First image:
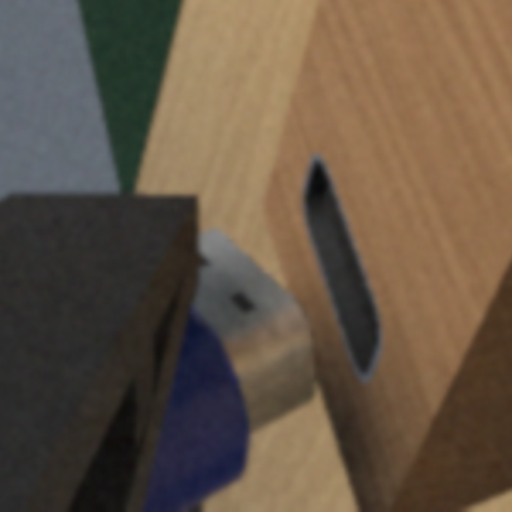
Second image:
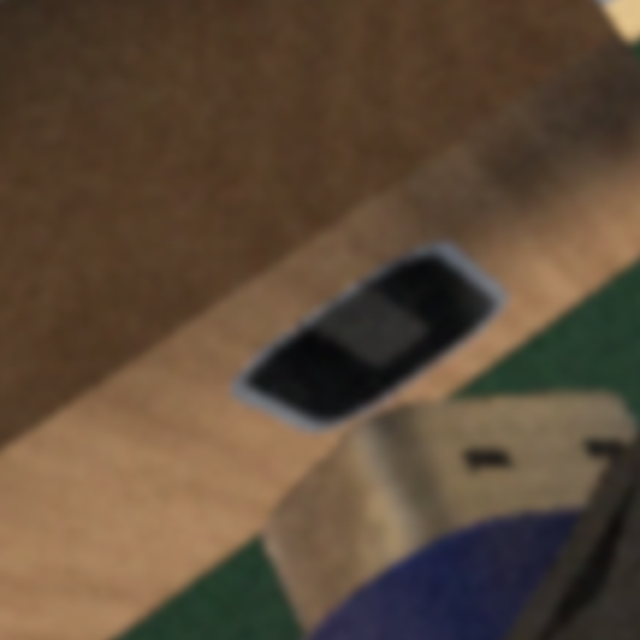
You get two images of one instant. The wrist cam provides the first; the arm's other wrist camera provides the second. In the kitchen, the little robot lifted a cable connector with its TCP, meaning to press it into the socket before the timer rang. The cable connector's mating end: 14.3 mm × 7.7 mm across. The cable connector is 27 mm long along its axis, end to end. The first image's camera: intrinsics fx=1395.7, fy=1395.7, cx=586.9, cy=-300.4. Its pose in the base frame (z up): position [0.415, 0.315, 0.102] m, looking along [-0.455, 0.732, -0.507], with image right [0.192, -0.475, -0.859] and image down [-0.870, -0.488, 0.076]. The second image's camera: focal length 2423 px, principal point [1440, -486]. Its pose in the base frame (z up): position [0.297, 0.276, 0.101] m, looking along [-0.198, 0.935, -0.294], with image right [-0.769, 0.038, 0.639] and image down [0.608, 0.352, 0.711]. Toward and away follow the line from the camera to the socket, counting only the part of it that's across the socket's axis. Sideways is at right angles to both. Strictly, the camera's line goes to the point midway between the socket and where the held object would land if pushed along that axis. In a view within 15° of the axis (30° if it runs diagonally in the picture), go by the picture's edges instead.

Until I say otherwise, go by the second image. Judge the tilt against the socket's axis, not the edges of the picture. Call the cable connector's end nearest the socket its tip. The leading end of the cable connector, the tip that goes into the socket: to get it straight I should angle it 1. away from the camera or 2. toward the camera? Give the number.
2
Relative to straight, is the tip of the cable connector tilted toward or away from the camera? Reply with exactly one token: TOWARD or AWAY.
AWAY
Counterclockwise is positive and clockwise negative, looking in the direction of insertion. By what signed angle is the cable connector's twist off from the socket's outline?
+30°
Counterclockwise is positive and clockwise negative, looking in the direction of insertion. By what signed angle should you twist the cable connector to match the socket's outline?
-30°
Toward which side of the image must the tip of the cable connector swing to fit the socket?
Left
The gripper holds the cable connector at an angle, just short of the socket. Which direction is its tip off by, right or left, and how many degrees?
Right, 4 degrees
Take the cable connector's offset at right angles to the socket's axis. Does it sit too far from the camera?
No.
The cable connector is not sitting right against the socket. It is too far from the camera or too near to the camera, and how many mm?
Too near to the camera, by 1.5 mm.
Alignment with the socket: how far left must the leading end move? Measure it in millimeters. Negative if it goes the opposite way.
-0.1
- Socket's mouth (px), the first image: [340, 264]
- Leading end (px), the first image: [262, 310]
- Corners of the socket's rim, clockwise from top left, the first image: [318, 147], [385, 332], [362, 387], [301, 205]
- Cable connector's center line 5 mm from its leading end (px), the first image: [195, 344]
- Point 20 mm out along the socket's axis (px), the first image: [45, 351]
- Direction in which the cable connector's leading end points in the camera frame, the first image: [0.74, -0.17, 0.65]
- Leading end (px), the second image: [450, 461]
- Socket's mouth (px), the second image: [378, 340]
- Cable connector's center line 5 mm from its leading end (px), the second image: [505, 569]
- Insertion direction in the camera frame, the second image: [-0.64, -0.71, 0.29]
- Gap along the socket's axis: 6.1 mm
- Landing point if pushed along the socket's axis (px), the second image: [369, 333]
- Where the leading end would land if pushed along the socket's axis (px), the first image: [346, 284]
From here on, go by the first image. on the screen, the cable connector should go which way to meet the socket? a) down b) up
b
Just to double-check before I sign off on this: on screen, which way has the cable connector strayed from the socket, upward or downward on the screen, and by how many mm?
Downward, 1.4 mm
